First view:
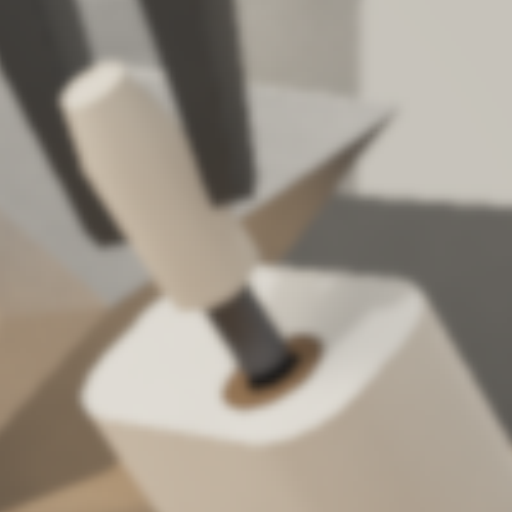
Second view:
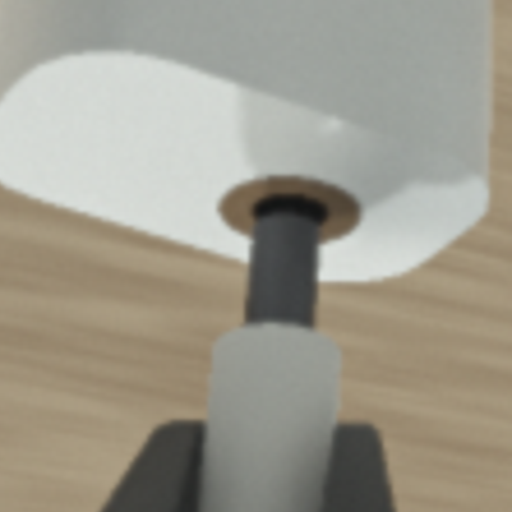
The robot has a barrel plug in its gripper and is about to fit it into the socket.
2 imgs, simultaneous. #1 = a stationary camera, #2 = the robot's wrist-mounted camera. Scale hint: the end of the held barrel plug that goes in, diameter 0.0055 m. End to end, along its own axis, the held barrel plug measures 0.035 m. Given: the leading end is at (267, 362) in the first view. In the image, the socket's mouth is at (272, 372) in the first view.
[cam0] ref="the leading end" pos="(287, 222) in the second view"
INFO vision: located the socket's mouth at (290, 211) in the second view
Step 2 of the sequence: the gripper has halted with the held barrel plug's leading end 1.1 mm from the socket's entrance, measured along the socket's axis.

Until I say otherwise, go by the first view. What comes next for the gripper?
It's lined up and straight, so push it straight in.
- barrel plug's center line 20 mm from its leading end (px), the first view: (170, 208)
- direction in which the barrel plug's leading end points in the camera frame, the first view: [0.54, 0.71, 0.45]
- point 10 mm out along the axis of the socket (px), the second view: (281, 328)
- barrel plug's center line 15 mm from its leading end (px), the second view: (273, 402)
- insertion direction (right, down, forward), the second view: [0.00, -0.78, 0.63]
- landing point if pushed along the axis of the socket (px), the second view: (288, 210)
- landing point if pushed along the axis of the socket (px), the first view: (272, 370)
